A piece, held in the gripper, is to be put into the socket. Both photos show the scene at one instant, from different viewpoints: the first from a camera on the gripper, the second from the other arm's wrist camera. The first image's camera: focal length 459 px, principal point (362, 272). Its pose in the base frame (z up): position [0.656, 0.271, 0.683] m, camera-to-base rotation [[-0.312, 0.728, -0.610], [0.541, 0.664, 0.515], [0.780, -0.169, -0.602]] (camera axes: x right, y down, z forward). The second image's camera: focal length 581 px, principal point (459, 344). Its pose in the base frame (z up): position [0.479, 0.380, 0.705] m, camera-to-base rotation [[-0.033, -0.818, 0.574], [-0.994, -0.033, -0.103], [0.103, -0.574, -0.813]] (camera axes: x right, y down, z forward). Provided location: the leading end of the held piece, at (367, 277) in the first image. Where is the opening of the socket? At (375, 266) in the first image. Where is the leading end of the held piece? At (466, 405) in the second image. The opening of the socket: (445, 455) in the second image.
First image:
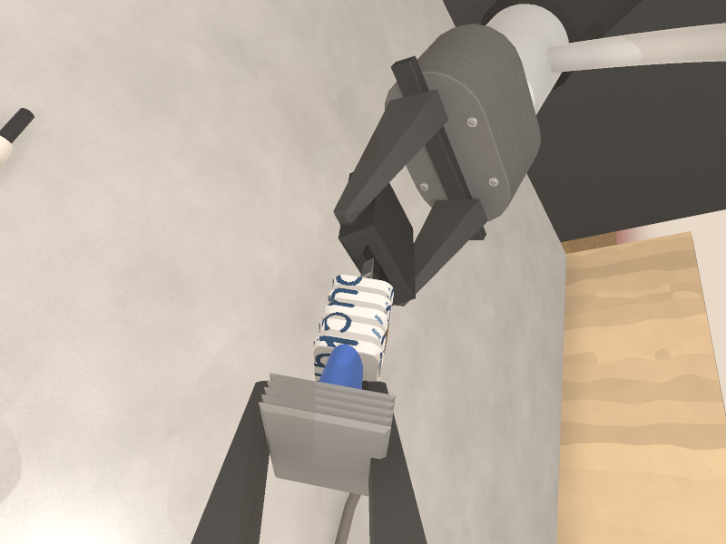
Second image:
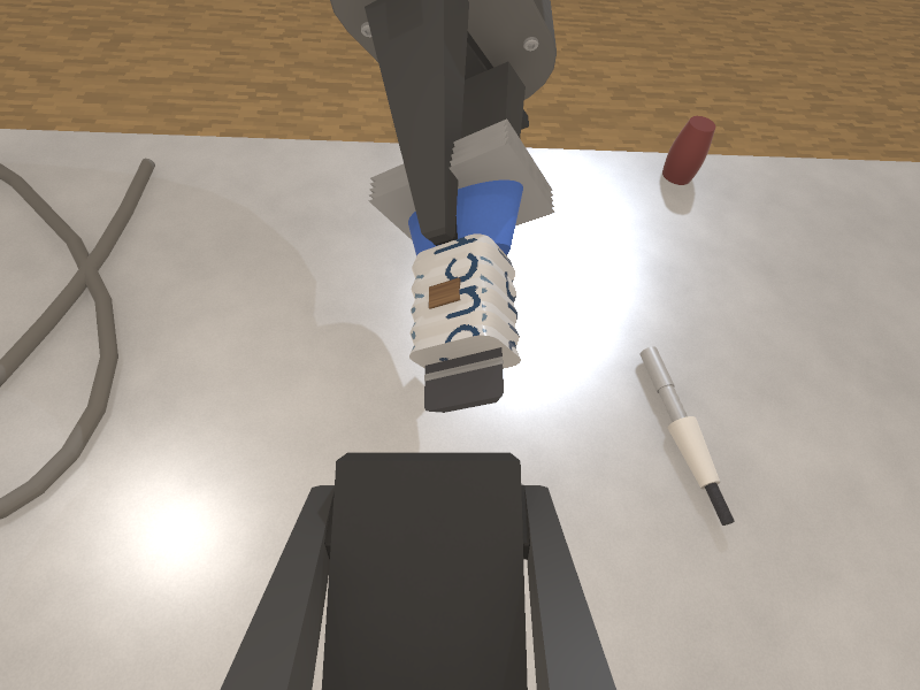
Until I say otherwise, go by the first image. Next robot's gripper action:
Swing the piece's back end 6 deg right and 4 deg towards the camera, pivoting on its tip. Turn it 30 deg counterclockwise, as seen from its back end. Move the piece 2.6 mm right and 4.3 mm away from the camera. Then slide it straight in.
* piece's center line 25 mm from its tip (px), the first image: (355, 327)
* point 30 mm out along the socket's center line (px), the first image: (371, 319)
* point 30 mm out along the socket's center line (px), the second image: (446, 337)
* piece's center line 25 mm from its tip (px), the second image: (465, 317)
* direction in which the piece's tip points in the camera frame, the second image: [0.01, 0.91, -0.42]
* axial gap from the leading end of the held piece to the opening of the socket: 12.2 mm
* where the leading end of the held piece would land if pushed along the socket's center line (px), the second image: (466, 455)
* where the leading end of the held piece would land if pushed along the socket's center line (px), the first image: (369, 257)
